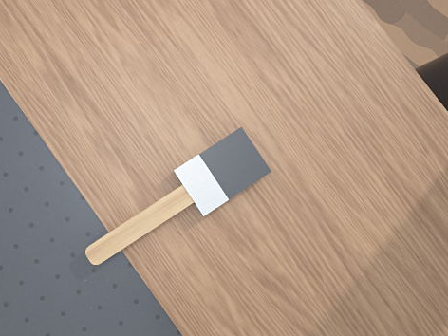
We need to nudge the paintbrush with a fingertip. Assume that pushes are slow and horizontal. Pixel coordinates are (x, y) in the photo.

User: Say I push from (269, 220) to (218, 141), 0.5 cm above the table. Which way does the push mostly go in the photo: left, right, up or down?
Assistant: up

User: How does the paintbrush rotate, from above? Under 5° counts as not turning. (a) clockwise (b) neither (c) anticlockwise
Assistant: c
